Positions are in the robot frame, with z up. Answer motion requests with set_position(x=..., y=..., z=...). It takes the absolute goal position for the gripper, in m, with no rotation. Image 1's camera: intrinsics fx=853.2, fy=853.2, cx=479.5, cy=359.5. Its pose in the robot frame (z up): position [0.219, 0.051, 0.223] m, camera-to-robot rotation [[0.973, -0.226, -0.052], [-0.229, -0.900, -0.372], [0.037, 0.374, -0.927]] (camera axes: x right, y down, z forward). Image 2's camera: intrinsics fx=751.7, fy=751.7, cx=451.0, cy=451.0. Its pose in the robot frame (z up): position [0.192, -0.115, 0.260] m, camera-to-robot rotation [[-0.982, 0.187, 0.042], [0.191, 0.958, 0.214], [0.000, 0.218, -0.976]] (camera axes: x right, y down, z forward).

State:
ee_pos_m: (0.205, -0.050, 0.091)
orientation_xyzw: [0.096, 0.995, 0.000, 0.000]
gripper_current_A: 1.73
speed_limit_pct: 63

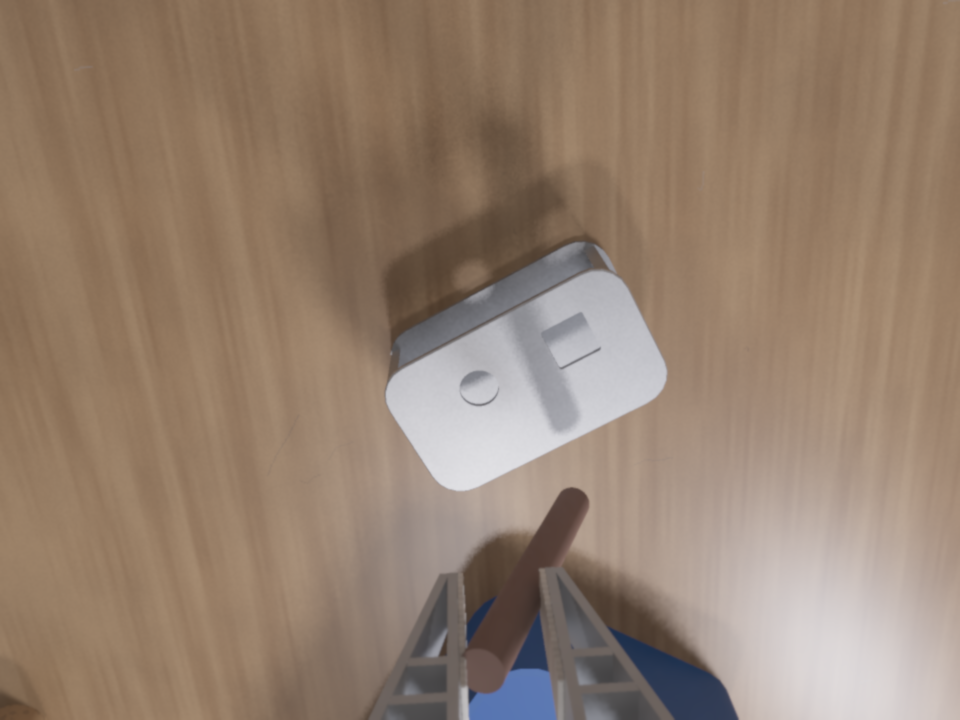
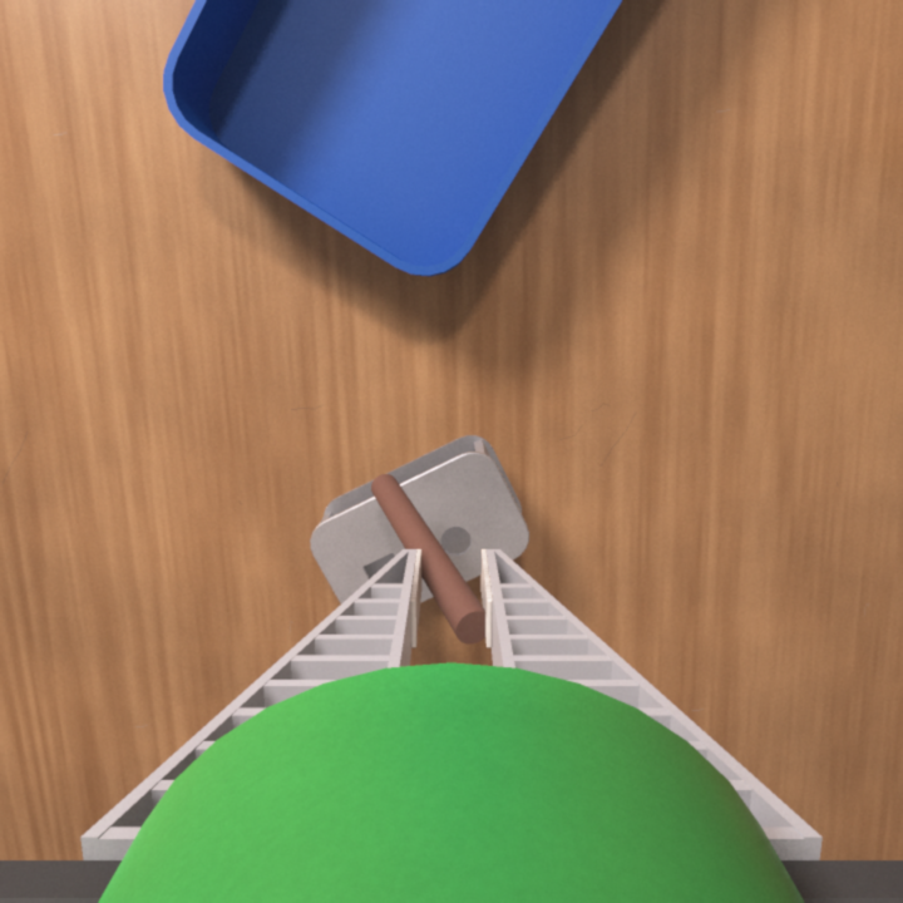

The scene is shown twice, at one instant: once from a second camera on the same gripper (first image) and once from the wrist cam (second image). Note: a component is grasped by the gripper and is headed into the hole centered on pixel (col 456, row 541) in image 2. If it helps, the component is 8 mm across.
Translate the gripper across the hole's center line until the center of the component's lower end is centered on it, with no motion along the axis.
set_position(x=0.189, y=-0.023, z=0.091)
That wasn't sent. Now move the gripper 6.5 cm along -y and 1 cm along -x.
set_position(x=0.195, y=-0.115, z=0.091)
